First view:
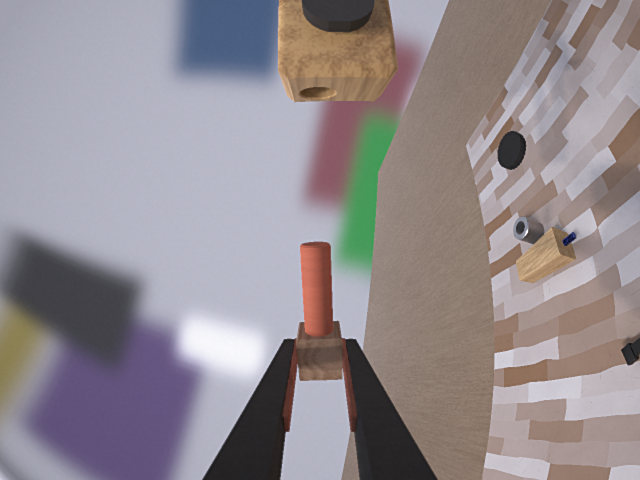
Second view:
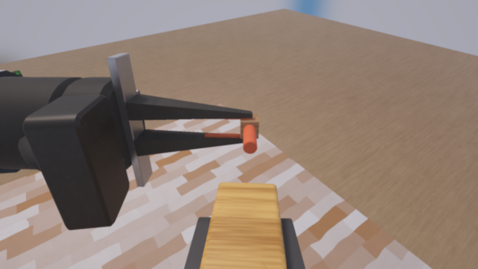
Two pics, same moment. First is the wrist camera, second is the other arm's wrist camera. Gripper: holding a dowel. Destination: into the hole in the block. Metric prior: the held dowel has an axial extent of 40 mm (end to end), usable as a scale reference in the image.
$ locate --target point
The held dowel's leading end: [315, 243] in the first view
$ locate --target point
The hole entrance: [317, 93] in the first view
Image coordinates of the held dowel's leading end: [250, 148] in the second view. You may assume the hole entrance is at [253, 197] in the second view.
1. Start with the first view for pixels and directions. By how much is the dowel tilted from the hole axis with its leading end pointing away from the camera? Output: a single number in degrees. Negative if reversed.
2
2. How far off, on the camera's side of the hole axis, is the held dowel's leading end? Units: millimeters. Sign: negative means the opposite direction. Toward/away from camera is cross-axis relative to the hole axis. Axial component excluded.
2.1
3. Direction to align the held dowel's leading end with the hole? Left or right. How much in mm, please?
Right, 2.0 mm
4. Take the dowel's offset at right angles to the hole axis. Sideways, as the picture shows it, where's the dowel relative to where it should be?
Too far left
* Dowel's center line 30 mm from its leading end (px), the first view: [319, 342]
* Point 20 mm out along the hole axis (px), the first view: [319, 163]
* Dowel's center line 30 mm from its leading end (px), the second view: [249, 127]
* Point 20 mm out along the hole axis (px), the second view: [253, 171]
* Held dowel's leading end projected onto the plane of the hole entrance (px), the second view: [248, 193]
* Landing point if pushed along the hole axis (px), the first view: [310, 91]
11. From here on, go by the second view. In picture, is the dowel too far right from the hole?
No
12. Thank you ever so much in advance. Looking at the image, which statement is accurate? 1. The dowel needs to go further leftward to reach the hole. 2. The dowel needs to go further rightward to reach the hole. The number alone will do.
2
